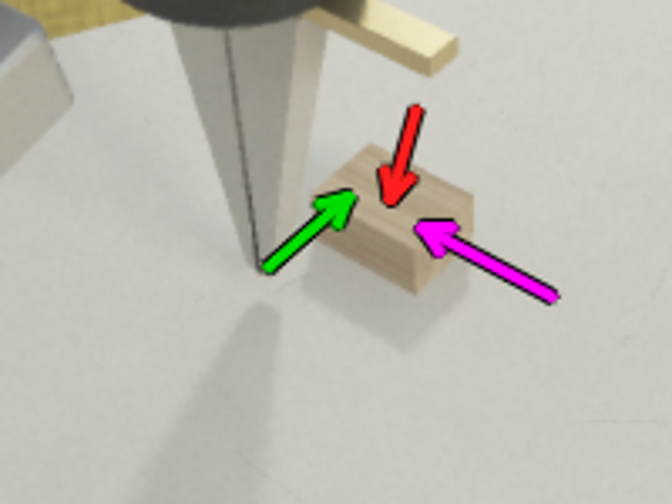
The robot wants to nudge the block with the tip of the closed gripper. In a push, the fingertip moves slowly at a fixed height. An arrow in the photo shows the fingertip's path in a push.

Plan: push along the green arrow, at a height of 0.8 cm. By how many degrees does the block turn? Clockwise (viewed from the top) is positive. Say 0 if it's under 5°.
33
